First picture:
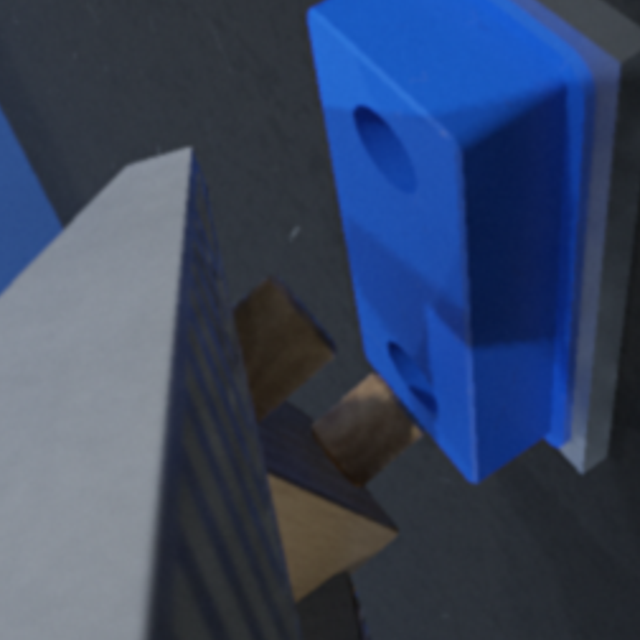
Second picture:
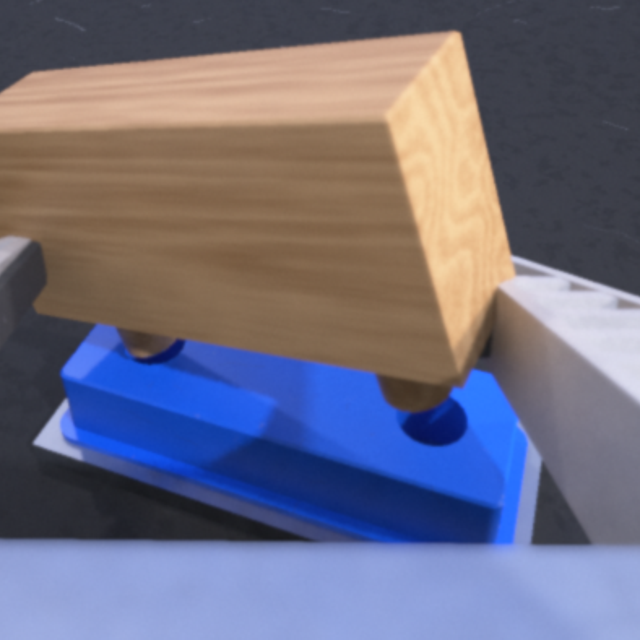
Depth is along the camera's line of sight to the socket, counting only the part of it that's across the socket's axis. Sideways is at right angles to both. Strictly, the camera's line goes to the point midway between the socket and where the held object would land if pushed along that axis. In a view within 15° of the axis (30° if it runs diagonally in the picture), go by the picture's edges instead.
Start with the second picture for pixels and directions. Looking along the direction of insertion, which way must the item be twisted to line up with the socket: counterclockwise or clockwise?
counterclockwise
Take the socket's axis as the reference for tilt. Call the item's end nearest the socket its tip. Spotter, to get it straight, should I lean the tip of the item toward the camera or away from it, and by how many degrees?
Away from the camera, 6°
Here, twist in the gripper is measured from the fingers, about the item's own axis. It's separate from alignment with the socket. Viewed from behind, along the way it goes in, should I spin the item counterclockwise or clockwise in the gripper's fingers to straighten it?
counterclockwise
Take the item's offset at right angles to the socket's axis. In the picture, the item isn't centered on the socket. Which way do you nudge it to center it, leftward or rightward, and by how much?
Rightward, 1.8 mm
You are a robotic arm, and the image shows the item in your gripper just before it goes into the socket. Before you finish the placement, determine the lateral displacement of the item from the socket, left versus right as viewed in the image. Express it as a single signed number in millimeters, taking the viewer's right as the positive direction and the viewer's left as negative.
-1.8 mm
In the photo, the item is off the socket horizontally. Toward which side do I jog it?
The right side
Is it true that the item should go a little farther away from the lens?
Yes
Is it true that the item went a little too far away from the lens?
No
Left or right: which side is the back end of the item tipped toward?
Left
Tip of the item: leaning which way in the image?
Right
